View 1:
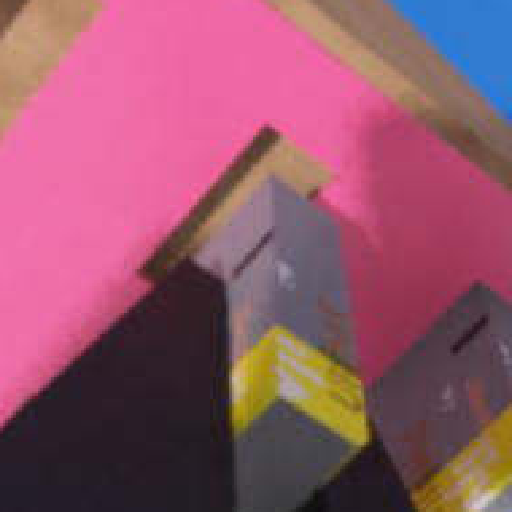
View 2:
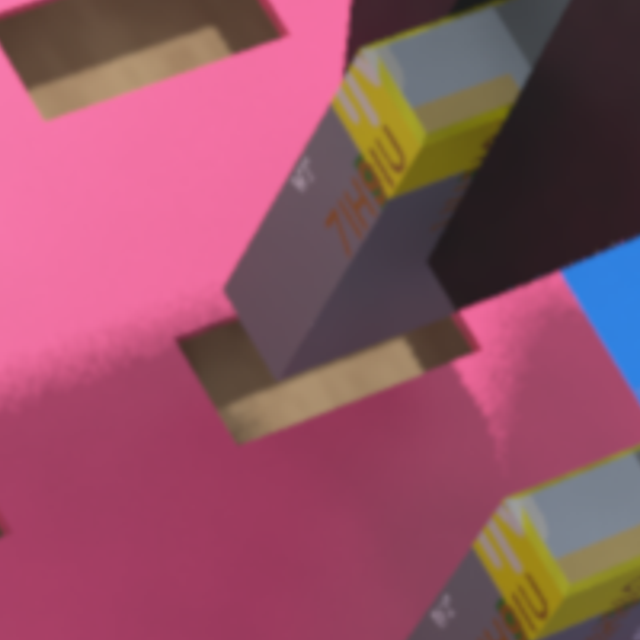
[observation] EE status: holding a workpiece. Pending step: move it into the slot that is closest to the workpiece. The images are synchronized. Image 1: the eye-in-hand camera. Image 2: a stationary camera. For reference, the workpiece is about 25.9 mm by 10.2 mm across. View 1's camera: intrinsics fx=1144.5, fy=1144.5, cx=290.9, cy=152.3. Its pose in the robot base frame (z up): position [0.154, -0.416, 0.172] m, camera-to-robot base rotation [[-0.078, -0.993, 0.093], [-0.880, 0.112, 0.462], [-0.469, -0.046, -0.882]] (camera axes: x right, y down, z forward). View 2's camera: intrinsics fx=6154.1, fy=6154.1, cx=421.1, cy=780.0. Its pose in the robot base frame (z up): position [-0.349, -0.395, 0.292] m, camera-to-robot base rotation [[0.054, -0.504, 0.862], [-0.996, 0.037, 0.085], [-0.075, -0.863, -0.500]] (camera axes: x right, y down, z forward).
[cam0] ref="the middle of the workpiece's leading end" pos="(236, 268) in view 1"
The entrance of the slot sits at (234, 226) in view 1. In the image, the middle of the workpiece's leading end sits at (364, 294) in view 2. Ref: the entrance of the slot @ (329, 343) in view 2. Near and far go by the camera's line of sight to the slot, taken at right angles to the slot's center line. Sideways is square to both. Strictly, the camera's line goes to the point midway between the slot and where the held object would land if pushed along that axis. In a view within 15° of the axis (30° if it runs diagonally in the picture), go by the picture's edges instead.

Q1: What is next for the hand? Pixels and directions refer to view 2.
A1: It's lined up and straight, so slide it straight in.
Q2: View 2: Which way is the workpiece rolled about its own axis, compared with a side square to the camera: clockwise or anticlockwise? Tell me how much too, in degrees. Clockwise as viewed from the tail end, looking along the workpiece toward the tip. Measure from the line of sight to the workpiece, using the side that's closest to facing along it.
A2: 32 deg clockwise
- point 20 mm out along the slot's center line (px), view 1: (232, 309)
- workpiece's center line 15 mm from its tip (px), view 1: (234, 337)
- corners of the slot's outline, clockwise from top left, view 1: (266, 122), (339, 176), (206, 322), (133, 274)
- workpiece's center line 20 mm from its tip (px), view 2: (434, 182)
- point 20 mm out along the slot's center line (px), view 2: (397, 234)
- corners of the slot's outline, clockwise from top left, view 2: (172, 337), (419, 244), (483, 350), (237, 445)
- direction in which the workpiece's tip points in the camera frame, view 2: [-0.32, 0.43, 0.85]
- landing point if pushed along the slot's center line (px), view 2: (330, 348)
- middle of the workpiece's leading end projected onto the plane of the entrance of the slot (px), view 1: (237, 229)
